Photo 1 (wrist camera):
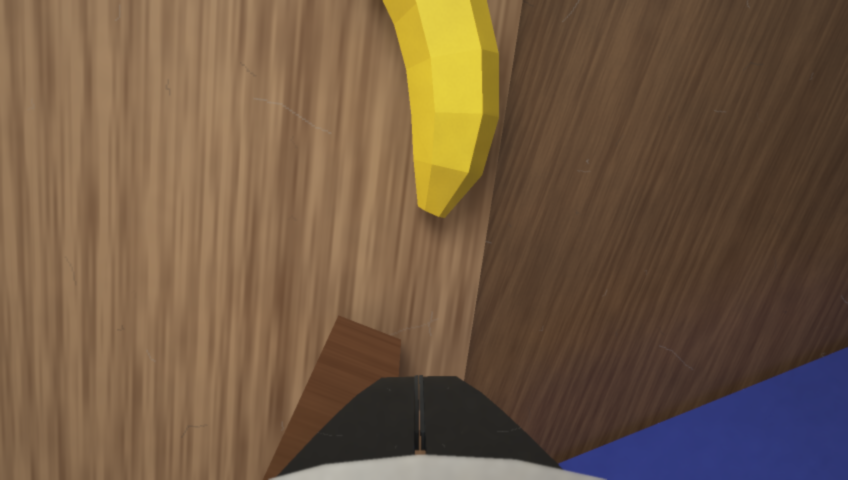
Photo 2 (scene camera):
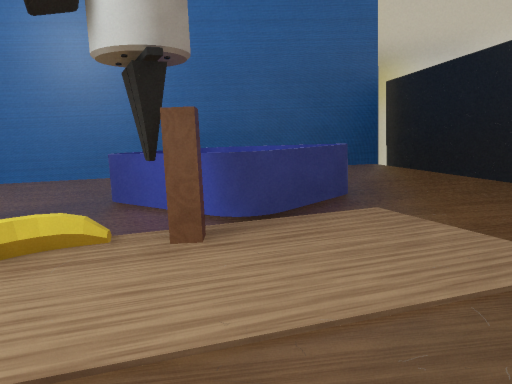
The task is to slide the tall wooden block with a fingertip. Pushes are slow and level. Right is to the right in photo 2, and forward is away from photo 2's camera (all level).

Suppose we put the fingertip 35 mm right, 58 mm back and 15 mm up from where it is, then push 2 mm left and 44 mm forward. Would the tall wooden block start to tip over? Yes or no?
Yes
